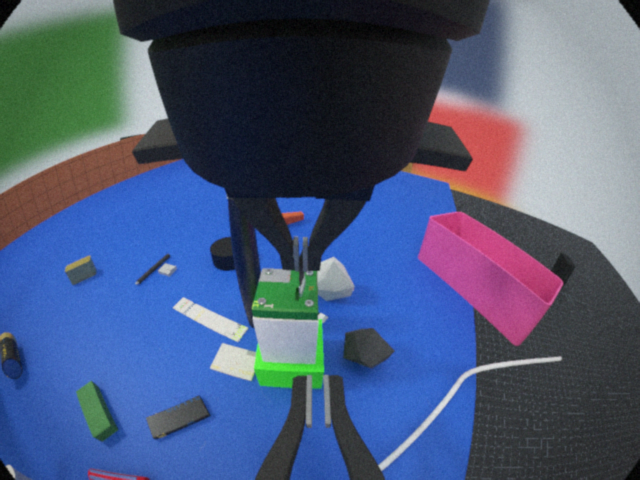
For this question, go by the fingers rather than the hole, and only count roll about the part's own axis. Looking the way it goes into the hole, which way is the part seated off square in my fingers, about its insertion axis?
Clockwise
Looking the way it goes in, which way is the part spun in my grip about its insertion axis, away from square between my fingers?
Clockwise
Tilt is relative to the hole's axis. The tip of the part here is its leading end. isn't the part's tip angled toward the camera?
no
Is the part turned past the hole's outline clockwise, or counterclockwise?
clockwise
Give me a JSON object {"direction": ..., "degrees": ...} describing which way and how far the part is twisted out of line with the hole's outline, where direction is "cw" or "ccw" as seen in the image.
{"direction": "cw", "degrees": 11}
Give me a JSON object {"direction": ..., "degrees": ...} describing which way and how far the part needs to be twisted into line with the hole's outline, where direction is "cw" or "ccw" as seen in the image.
{"direction": "ccw", "degrees": 11}
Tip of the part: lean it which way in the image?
Left
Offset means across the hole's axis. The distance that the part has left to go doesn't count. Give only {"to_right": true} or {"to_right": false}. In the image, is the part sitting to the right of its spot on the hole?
{"to_right": true}
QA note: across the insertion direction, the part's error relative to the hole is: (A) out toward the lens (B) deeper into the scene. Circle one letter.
A
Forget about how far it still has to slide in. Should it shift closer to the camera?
No
